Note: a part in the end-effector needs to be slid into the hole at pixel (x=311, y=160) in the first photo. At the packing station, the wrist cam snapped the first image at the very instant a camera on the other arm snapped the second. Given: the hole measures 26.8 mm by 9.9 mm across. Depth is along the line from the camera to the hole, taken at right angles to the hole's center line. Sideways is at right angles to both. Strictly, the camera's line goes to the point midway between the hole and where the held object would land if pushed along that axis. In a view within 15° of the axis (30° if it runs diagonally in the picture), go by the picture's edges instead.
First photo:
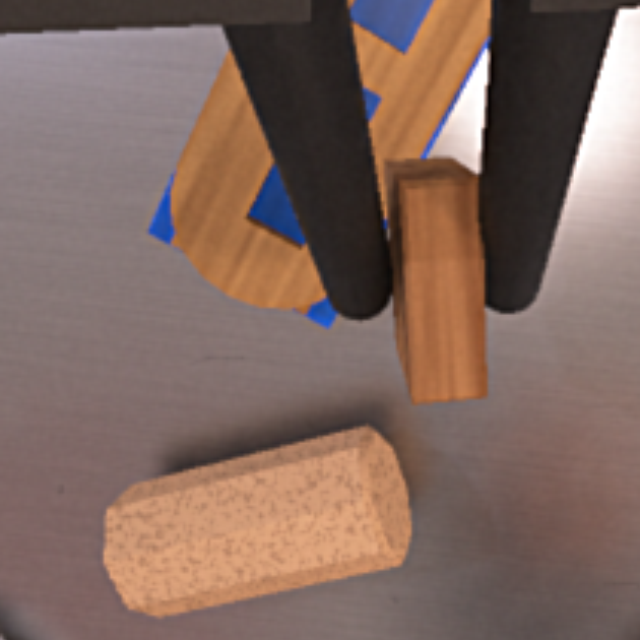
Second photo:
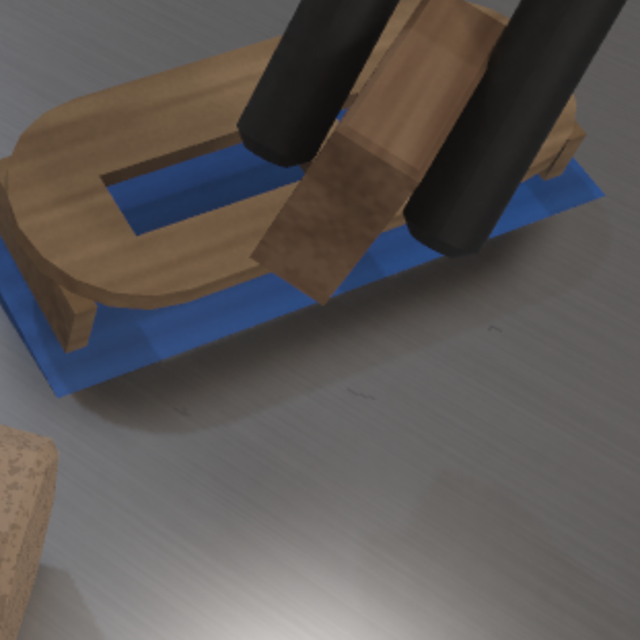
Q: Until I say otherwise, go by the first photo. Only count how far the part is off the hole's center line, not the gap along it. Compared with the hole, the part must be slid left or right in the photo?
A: Left

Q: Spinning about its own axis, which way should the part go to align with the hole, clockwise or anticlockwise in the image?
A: It should go clockwise.

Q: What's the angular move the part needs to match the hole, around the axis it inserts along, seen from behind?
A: 33 degrees clockwise

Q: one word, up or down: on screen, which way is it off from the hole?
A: down

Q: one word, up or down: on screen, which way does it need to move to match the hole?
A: up

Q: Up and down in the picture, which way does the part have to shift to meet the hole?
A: Up

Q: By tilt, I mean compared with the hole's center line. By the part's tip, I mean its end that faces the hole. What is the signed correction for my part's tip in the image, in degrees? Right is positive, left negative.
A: 7°

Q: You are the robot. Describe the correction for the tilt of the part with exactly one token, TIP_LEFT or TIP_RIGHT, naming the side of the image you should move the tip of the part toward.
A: TIP_RIGHT

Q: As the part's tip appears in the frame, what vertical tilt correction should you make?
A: Tip tilted up
